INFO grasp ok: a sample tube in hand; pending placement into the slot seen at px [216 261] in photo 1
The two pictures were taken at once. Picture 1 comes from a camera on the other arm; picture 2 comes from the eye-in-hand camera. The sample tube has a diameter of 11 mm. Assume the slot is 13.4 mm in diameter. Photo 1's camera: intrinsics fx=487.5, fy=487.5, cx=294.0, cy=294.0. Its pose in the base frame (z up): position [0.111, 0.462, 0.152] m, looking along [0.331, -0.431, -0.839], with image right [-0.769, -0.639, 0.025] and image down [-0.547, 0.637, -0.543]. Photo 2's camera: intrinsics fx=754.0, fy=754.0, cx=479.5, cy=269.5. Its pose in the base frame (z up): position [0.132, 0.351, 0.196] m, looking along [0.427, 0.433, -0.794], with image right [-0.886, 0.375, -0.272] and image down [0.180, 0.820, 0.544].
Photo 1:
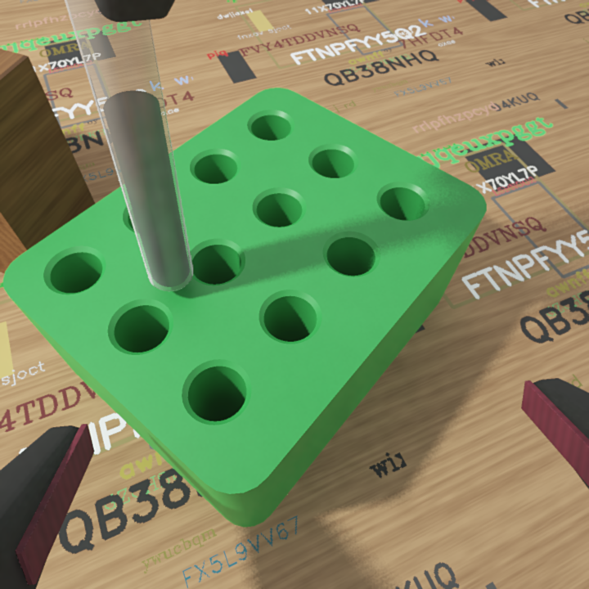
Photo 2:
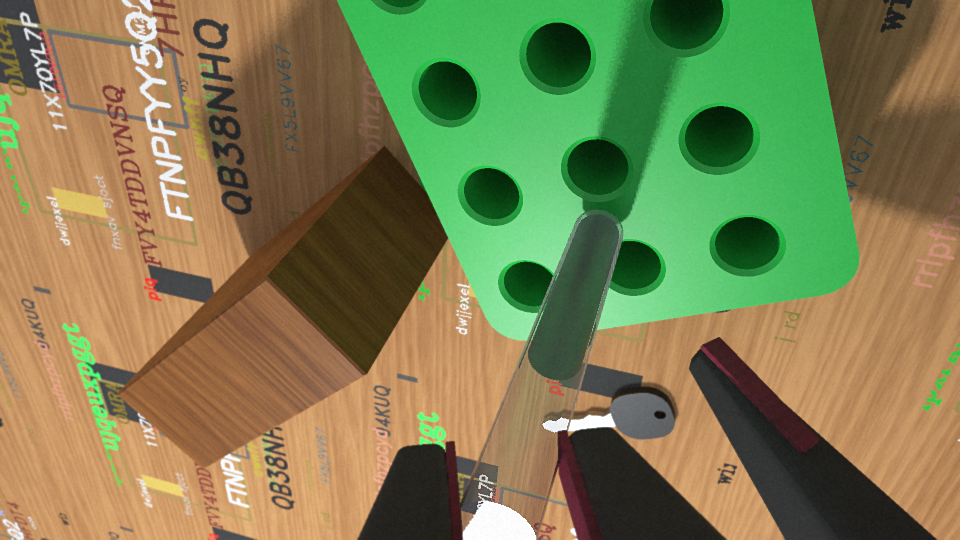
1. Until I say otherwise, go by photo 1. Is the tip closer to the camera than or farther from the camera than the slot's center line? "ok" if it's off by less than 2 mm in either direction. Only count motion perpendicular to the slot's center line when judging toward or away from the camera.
closer

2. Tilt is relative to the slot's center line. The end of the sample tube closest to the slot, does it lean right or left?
It leans left.

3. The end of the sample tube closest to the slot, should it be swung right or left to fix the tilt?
It should be swung right.

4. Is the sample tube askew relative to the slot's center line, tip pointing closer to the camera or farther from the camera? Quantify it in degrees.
closer, 1.4°

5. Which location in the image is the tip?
(171, 275)

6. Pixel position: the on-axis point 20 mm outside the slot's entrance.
(206, 209)

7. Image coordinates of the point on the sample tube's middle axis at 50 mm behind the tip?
(128, 94)

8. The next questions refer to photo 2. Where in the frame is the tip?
(599, 229)

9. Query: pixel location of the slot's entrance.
(596, 170)

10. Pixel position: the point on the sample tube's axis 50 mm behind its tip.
(551, 366)

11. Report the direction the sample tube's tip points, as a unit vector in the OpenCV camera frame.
[0.29, -0.50, 0.82]

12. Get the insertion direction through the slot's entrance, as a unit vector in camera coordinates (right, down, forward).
[0.27, -0.54, 0.79]

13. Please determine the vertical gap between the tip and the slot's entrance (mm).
4.2 mm

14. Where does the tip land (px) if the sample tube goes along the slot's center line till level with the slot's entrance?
(601, 220)

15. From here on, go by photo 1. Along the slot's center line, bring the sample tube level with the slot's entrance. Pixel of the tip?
(174, 284)
